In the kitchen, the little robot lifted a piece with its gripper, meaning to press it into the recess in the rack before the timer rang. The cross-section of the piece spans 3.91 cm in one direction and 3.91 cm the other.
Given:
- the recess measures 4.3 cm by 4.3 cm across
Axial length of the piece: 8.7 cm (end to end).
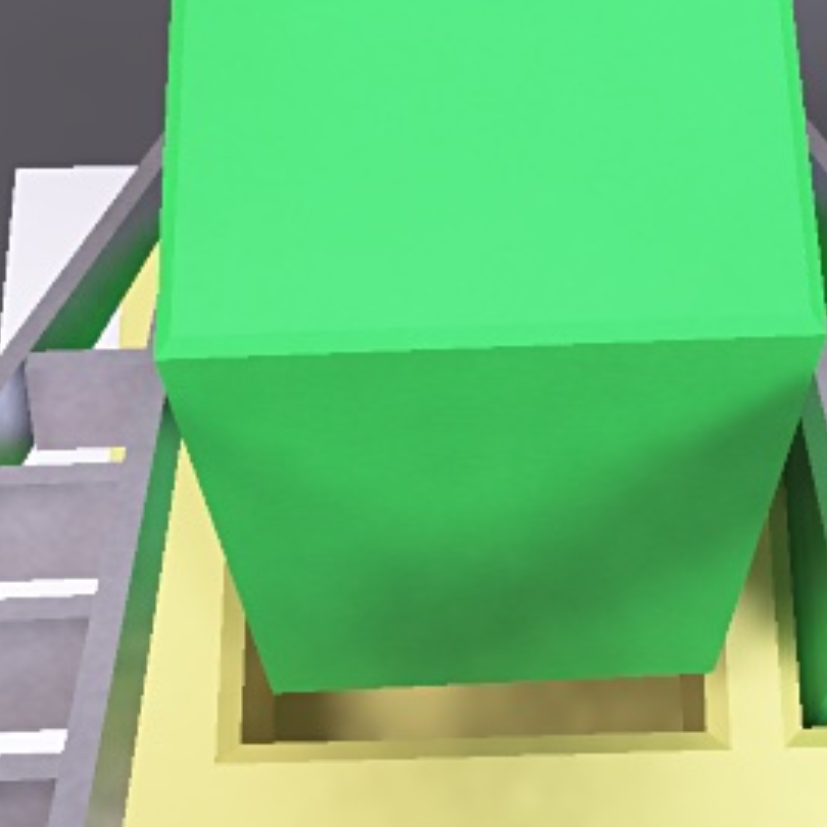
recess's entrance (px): (473, 498)
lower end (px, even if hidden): (488, 469)
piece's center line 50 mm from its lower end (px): (486, 265)
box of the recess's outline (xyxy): [237, 280, 708, 740]
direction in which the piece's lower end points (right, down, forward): [-0.04, 0.53, 0.85]
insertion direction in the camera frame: [-0.03, 0.50, 0.87]
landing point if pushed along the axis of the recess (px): (489, 489)
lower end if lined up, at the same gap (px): (471, 479)

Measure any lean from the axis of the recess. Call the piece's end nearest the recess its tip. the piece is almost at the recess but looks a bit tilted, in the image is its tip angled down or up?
its tip is angled down.

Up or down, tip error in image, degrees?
Down 2.1°

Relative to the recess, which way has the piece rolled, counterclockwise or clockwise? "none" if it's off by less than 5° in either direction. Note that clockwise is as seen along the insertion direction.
none

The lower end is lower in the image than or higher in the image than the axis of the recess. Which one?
higher

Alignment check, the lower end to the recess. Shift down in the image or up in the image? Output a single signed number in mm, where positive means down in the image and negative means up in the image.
0.9

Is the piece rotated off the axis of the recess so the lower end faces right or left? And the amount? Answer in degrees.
left, 0.4°
